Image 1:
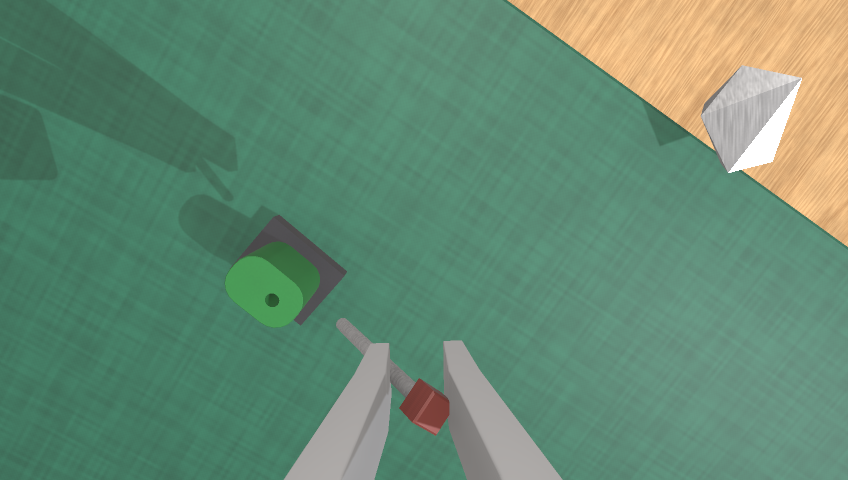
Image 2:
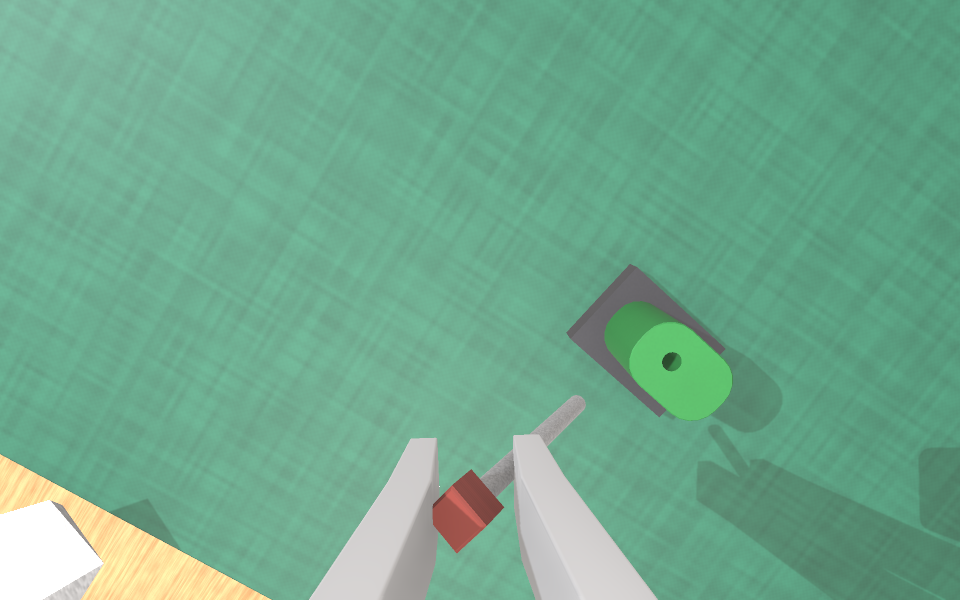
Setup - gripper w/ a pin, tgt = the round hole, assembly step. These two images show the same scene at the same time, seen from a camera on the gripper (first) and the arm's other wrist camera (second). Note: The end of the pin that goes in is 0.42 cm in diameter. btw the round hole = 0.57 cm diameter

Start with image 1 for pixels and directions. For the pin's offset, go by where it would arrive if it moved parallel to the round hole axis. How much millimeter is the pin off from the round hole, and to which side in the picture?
32.5 mm to the right
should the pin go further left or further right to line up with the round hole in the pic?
further left
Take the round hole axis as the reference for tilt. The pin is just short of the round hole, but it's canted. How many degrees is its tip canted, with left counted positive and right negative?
+28°
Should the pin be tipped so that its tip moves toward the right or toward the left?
Its tip should move toward the right.
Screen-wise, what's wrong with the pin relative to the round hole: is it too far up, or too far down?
It's too far up on the screen.
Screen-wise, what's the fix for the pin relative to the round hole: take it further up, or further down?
Take it further down on the screen.
